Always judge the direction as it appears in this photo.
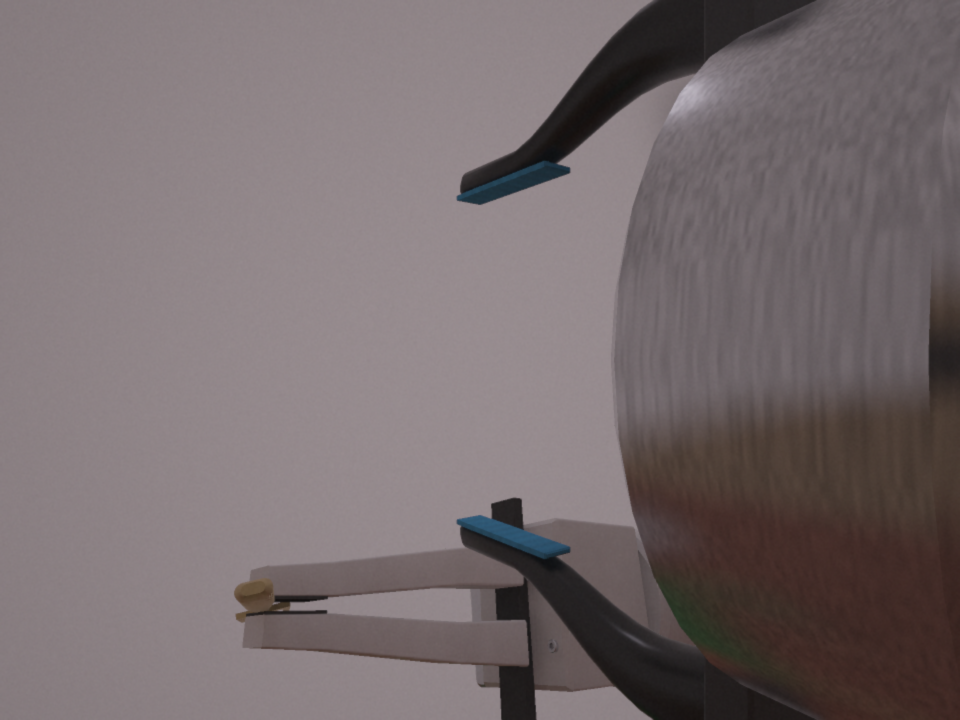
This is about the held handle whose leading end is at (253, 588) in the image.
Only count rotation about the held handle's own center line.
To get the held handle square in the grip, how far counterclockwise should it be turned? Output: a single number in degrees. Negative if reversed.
-12.3
